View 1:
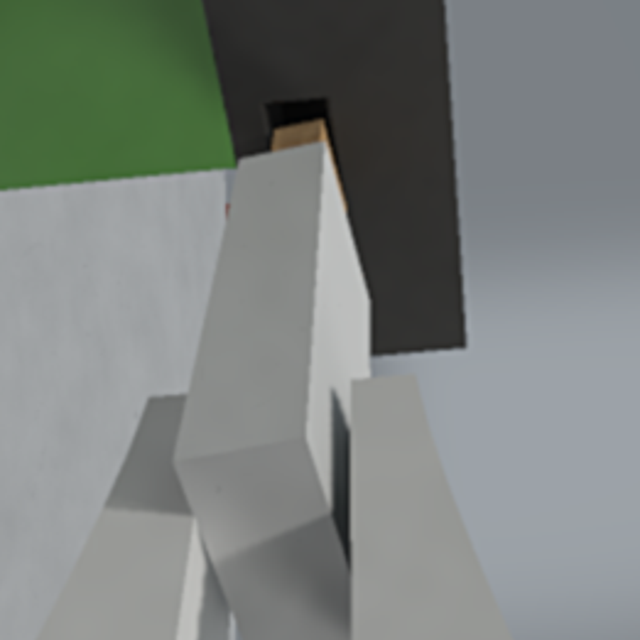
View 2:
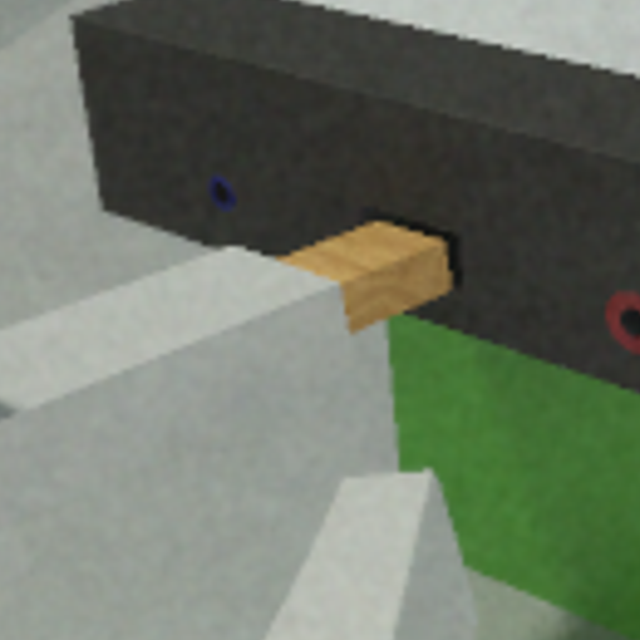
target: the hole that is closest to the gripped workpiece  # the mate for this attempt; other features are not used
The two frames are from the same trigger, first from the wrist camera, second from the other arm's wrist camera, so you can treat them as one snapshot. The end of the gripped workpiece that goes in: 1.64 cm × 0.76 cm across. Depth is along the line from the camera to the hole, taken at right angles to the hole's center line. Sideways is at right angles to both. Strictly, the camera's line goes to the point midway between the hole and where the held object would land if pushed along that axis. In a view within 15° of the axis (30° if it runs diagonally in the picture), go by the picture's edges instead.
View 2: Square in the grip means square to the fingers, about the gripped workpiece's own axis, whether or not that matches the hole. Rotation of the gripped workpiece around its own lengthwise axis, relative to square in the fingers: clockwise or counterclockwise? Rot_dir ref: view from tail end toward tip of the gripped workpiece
Counterclockwise
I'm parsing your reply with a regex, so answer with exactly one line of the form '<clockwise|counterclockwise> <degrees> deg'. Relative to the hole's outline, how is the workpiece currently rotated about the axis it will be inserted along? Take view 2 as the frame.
counterclockwise 7.3 deg
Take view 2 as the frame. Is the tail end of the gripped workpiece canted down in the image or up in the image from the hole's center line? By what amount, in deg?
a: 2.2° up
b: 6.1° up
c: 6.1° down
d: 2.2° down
b
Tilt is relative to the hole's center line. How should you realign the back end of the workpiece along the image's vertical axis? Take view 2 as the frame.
Tilt it down
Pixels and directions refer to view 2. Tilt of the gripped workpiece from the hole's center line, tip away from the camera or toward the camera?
Toward
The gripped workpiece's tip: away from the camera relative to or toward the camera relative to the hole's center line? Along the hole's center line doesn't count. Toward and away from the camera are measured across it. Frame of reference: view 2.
Toward
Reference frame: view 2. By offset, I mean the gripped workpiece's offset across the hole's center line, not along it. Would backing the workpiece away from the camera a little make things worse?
No
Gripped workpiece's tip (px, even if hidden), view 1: [311, 168]
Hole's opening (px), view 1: [302, 150]
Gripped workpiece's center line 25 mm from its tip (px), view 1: [304, 245]
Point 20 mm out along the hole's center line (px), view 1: [300, 229]
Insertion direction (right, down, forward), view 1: [-0.02, -0.59, 0.81]
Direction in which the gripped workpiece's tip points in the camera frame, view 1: [0.00, -0.43, 0.90]
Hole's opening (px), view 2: [410, 252]
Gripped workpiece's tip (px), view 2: [415, 254]
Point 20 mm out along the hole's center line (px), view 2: [312, 307]
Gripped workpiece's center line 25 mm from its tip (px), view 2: [266, 315]
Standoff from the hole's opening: 2 mm
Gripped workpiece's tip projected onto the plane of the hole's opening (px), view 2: [423, 250]
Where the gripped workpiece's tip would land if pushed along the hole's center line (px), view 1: [311, 162]
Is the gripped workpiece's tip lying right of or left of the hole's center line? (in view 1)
Right
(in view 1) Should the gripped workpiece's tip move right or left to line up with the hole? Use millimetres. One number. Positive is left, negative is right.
+1
